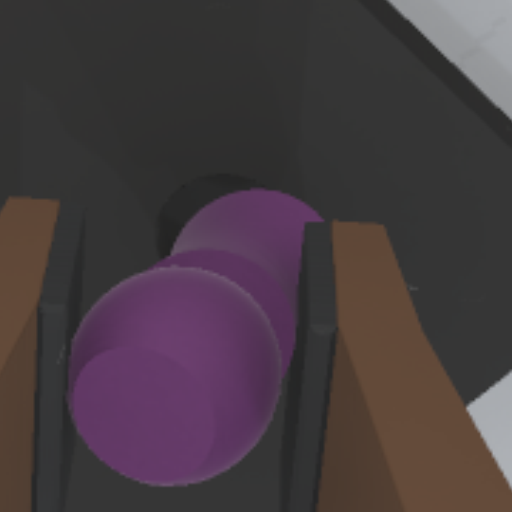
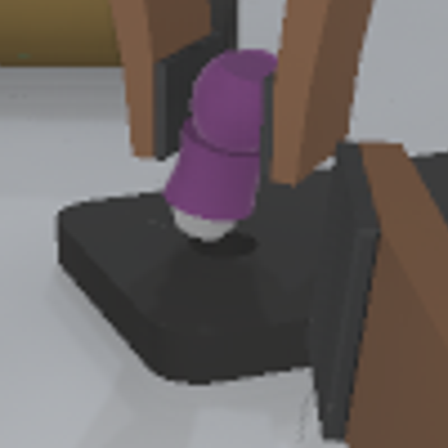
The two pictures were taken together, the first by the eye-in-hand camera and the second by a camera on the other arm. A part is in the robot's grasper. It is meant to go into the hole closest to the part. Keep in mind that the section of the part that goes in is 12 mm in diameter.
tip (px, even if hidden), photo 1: [271, 248]
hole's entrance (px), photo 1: [223, 236]
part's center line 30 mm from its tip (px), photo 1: [159, 394]
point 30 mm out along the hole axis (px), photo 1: [216, 404]
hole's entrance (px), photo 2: [223, 243]
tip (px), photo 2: [199, 224]
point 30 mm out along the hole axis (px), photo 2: [225, 88]
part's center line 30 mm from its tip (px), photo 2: [245, 85]
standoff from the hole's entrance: 3.2 mm
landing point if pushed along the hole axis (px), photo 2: [199, 240]
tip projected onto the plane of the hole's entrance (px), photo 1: [271, 233]
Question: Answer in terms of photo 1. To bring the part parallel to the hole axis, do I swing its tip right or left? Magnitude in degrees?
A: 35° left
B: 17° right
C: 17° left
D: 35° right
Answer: C
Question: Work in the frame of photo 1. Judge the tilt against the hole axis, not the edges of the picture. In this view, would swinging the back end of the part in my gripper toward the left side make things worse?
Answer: Yes
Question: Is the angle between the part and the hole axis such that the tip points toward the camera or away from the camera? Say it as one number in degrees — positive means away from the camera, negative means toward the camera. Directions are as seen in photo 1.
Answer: +3
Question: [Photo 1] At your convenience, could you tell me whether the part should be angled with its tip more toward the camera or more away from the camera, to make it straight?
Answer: Toward
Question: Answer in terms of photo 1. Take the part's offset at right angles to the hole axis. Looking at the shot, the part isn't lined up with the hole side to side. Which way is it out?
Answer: Right
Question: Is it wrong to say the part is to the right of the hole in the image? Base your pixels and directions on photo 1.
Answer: No
